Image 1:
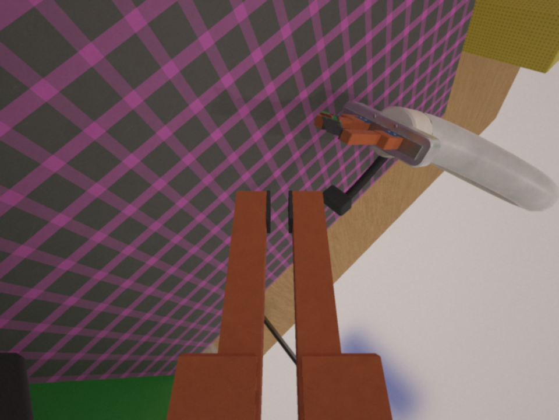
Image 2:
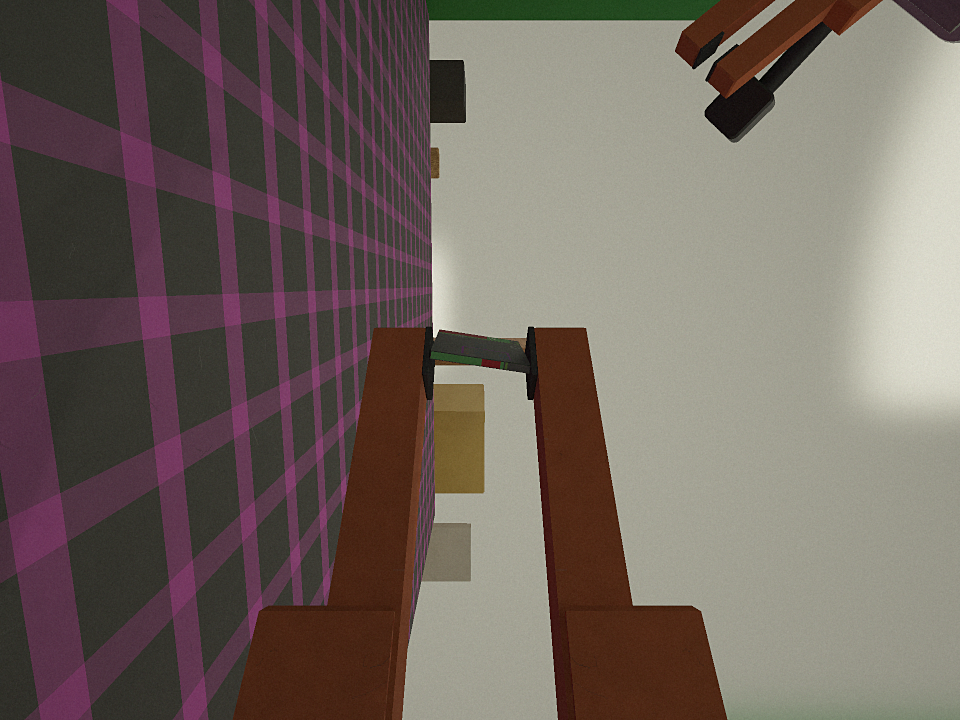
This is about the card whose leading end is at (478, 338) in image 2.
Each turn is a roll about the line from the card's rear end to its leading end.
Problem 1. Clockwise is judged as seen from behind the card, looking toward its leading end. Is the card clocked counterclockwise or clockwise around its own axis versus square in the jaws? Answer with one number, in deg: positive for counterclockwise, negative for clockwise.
-9.0
